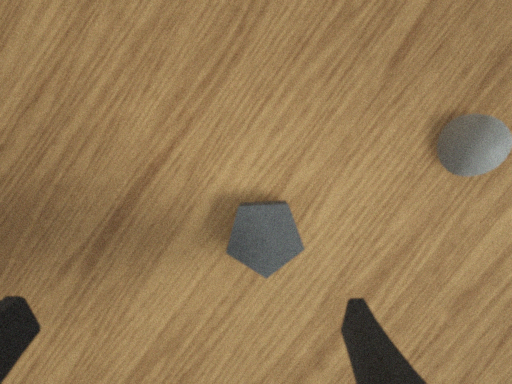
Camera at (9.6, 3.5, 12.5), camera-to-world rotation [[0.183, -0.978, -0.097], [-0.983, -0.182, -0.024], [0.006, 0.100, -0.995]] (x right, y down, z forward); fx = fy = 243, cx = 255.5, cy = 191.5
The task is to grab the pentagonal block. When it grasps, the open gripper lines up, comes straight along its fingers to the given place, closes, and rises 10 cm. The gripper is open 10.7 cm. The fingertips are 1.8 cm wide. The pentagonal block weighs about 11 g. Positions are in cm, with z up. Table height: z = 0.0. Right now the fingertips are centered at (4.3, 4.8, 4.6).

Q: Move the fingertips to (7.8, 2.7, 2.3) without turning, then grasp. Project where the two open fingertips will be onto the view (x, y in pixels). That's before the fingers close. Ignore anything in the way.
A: (137, 211) and (389, 213)

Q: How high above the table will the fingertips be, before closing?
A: 2.3 cm

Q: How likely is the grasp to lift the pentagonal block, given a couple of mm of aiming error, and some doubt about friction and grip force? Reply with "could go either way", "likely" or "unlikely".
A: unlikely
